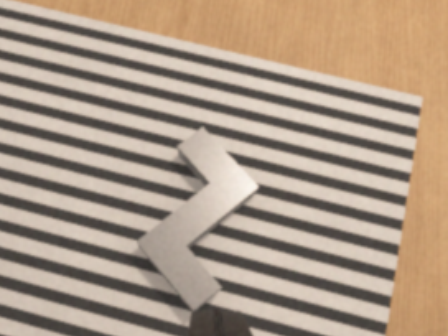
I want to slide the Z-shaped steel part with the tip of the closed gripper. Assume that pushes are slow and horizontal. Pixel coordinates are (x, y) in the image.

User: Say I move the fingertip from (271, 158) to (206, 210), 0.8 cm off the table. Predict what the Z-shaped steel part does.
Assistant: It slides along with almost no turn.
